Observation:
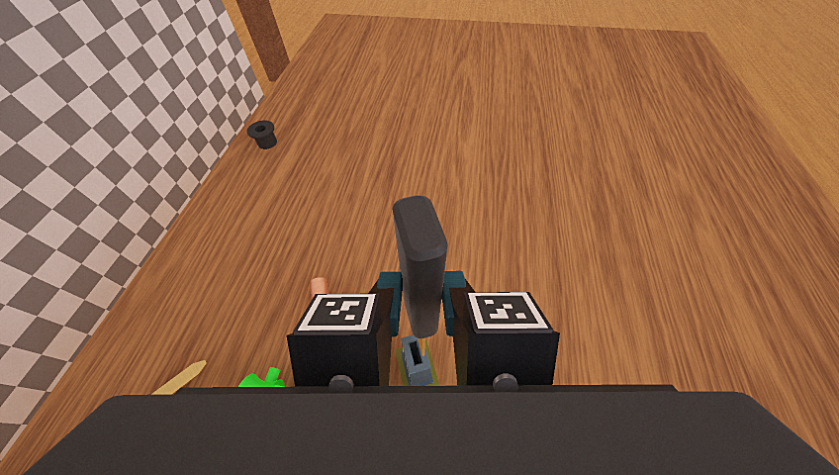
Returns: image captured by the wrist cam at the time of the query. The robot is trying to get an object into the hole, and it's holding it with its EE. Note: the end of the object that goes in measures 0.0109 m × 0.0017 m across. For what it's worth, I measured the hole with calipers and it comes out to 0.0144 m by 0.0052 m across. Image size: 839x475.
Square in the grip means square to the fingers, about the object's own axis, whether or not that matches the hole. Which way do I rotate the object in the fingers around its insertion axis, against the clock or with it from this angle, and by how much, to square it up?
With the clock, 15°
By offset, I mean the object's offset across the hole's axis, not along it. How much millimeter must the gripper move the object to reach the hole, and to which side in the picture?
4.0 mm to the left
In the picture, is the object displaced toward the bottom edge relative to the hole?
No
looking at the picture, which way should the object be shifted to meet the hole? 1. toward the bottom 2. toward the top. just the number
1
